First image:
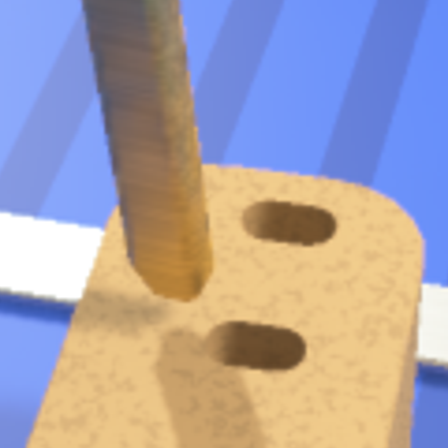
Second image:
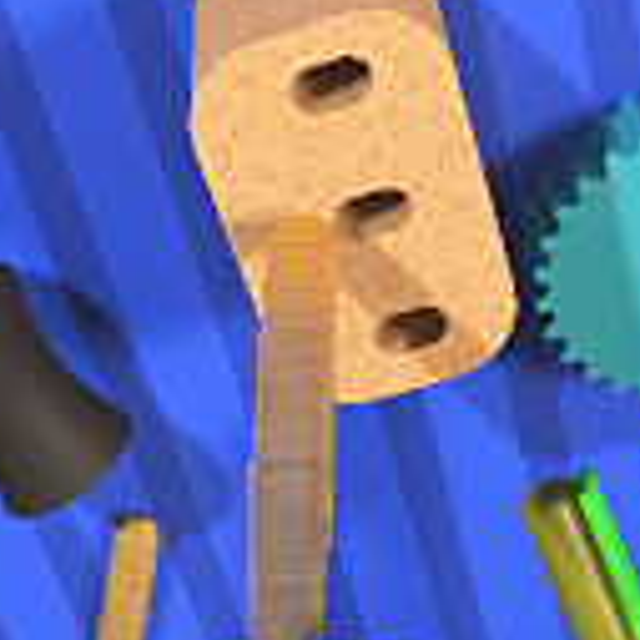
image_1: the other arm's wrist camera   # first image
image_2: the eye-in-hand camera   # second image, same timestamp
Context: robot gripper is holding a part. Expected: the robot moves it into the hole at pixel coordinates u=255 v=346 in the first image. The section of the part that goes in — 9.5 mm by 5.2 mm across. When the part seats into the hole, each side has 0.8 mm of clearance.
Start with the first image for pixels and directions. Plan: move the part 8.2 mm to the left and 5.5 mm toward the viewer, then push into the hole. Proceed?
No. That move goes the wrong way. Swing the part's tail end 3° to the right, pivoting on its leading end. Turn it 11° anticlockwise, as seen from its tail end. Move the part 8.2 mm to the right and 5.5 mm toward the viewer. Then push it straight in.
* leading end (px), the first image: [175, 289]
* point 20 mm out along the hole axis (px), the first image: [251, 205]
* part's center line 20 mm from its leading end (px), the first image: [152, 142]
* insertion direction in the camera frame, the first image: [-0.05, 0.61, 0.79]
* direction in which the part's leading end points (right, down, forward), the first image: [0.01, 0.61, 0.79]
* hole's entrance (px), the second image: [373, 214]
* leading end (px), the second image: [303, 224]
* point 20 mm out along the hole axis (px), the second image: [383, 286]
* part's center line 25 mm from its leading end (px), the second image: [298, 322]
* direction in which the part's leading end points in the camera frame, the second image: [0.03, -0.64, 0.77]
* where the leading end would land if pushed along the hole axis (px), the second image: [302, 213]
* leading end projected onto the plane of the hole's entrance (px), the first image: [177, 312]

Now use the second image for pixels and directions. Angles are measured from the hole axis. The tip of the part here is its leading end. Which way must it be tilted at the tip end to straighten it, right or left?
left

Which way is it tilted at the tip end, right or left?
right
